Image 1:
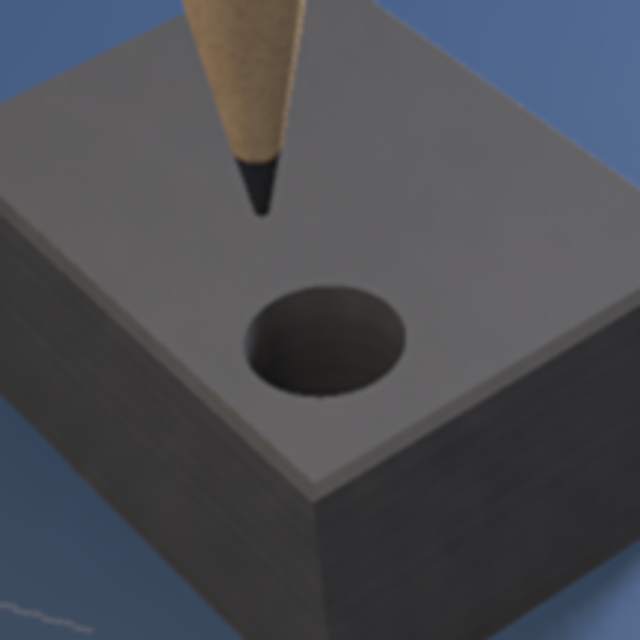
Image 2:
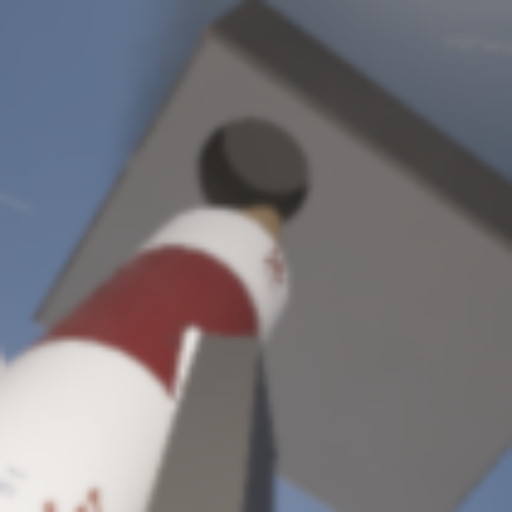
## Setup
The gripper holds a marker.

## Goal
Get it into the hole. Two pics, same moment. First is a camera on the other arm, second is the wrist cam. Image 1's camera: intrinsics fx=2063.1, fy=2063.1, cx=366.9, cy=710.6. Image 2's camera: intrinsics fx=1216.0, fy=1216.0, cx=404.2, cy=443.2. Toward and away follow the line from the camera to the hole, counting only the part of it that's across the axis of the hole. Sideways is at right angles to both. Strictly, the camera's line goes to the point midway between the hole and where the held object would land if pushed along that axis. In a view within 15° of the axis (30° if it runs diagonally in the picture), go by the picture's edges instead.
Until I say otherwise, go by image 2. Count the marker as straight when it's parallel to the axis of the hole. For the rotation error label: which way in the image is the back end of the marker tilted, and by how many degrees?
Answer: Left, 3.7°

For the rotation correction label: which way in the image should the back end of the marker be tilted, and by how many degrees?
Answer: Right, 3.7°

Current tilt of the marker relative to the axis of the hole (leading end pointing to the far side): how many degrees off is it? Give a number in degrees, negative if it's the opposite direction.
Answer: 0.6
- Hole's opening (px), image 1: (324, 340)
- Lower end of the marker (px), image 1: (261, 211)
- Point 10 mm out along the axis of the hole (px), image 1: (317, 261)
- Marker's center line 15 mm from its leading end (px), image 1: (251, 82)
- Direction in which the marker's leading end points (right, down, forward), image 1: [0.02, 0.56, 0.83]
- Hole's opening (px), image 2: (253, 175)
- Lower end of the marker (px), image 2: (276, 209)
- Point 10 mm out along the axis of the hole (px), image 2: (241, 194)
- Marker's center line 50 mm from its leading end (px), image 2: (170, 335)
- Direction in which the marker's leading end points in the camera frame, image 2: [0.10, -0.41, 0.91]
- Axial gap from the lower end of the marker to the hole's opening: 14.4 mm
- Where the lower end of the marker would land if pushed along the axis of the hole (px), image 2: (291, 181)
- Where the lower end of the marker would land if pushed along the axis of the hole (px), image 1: (275, 326)

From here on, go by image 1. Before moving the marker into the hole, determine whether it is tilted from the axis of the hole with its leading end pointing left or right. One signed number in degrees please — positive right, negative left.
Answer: -1.7

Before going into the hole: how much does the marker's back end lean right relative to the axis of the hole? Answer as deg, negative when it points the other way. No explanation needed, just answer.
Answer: 1.7

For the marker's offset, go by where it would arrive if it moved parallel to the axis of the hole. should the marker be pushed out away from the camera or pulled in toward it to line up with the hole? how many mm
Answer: pulled in toward the camera, 2.7 mm

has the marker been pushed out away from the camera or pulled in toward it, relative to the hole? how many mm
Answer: pushed out away from the camera, 2.7 mm
